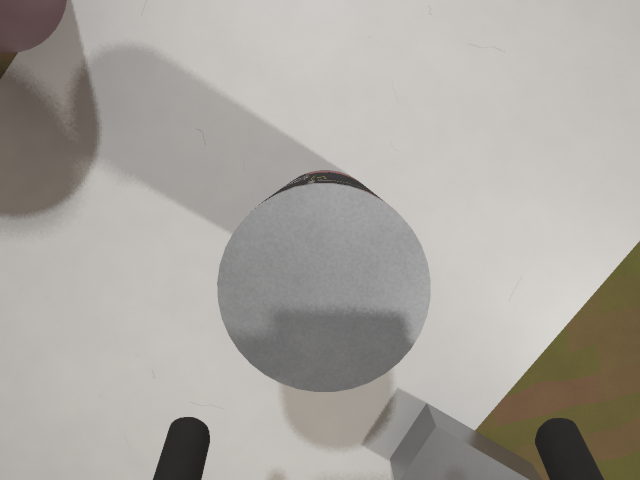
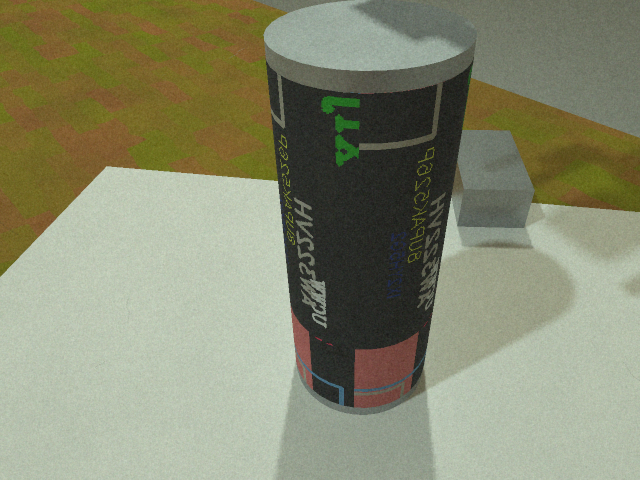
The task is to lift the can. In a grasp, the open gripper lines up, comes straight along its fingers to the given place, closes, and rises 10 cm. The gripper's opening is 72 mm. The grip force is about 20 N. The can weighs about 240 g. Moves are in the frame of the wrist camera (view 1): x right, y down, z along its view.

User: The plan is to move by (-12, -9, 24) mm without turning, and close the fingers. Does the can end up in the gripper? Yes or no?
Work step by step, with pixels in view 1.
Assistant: Open fingertips: (184, 364) and (456, 364)
Their height above the table: 127 mm
Way in: clear.
The fingers overlap it by 8 mm from their tips.
They meet a corner or a slope.
That's too steep for friction to hold.
Answer: No

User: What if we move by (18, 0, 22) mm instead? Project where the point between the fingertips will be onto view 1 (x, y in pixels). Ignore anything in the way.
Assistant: (431, 402)

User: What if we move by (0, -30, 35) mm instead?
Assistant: (360, 284)

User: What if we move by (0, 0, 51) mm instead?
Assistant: (356, 375)

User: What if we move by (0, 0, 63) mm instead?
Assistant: (354, 367)

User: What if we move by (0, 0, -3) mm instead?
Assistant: (372, 434)

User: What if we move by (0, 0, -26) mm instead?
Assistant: (385, 479)

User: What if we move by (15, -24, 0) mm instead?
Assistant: (440, 322)
